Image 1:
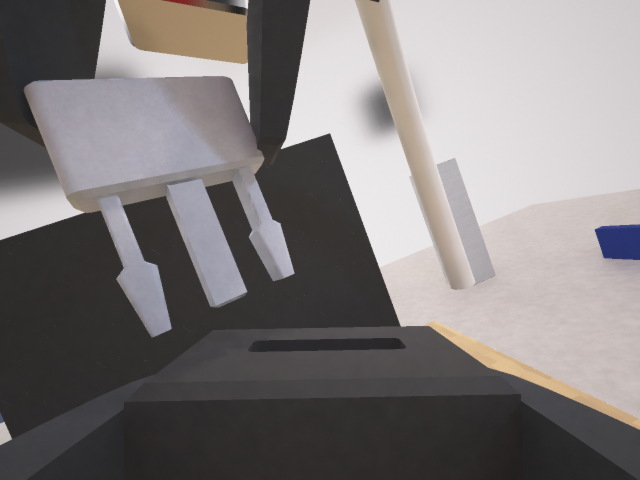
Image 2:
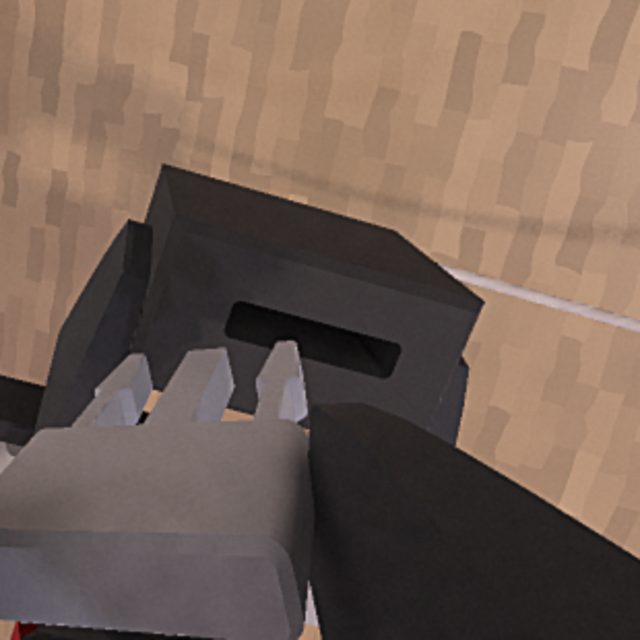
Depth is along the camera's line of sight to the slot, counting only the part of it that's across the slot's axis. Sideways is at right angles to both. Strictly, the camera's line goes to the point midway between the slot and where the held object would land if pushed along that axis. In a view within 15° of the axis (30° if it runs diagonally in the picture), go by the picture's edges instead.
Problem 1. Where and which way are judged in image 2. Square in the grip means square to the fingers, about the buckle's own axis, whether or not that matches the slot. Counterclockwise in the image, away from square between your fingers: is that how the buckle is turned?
Yes
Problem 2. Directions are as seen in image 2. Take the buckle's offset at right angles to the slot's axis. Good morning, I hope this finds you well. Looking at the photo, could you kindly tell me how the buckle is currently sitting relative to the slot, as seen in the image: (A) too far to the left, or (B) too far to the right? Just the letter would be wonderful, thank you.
A
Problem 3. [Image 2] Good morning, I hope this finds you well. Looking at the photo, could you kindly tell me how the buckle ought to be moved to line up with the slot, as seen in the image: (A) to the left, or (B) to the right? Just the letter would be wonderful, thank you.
B
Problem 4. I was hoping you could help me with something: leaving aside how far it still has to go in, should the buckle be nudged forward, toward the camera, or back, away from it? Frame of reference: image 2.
back
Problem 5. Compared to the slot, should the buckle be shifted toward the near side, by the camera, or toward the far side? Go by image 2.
Toward the far side, 8.2 mm.
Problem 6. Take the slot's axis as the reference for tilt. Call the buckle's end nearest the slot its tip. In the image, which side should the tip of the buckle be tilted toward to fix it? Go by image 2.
Left
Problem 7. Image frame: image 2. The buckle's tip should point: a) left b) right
a
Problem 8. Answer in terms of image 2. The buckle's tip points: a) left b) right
b
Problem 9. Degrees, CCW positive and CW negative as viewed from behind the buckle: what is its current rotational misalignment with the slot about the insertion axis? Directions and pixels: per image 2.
31.0°
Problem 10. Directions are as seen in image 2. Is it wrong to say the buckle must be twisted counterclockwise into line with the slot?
Yes
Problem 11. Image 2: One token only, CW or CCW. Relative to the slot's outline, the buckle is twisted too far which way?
CCW
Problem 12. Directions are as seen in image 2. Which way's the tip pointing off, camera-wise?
Away from the camera.
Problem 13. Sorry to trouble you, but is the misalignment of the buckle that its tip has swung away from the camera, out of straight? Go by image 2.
Yes
